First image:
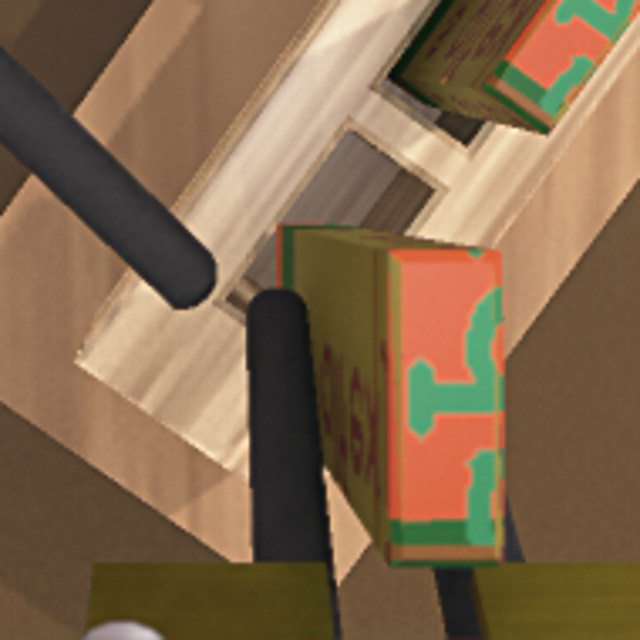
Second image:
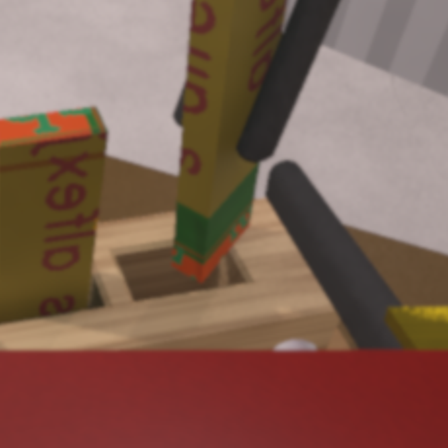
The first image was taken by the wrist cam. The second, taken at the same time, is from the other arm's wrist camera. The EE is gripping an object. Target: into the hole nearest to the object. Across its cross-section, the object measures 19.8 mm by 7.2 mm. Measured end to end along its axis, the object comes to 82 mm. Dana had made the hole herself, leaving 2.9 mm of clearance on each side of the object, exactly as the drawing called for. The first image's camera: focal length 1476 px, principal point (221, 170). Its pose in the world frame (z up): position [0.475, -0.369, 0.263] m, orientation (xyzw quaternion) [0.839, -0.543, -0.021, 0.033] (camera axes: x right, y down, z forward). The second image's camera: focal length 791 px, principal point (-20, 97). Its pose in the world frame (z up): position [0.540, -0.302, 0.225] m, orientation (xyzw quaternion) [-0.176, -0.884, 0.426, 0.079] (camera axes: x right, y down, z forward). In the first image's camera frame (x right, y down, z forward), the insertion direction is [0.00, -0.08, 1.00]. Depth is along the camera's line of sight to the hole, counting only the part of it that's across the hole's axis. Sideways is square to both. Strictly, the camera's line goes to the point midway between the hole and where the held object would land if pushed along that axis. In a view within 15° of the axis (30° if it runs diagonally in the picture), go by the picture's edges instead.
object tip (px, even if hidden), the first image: (306, 308)
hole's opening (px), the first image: (330, 246)
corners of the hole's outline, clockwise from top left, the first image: (349, 127), (438, 190), (312, 363), (224, 301)
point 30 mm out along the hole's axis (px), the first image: (353, 285)
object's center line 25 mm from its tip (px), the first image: (333, 327)
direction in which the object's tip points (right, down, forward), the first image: [-0.05, 0.02, 1.00]
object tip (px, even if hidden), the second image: (211, 247)
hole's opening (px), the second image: (180, 265)
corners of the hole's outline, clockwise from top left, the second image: (114, 251), (222, 234), (248, 279), (134, 298)
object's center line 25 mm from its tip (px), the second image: (220, 167)
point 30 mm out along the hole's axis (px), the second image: (203, 165)
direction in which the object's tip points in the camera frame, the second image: [0.11, 0.76, 0.65]
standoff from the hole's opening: 2.3 mm
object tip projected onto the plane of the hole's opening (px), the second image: (209, 254)
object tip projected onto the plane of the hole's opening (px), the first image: (305, 304)
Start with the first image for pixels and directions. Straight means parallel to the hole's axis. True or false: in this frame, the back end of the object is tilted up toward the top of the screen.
True
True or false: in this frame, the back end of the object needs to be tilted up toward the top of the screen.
False
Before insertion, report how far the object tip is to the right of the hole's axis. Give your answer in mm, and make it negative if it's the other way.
-3.0
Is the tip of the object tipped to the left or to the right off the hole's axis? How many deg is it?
left, 3°
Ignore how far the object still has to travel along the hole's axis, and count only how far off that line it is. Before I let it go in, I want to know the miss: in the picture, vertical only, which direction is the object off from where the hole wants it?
Down
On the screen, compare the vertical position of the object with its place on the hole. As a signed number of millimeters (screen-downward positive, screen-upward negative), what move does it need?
-7.0 mm
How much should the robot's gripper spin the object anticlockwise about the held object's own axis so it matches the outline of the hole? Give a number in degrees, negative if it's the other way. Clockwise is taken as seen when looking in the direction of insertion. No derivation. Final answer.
-36
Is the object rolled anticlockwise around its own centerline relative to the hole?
yes
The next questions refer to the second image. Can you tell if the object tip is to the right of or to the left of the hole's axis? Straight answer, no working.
right
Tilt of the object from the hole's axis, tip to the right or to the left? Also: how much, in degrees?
right, 5°
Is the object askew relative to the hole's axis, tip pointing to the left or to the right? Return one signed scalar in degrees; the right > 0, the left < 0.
5
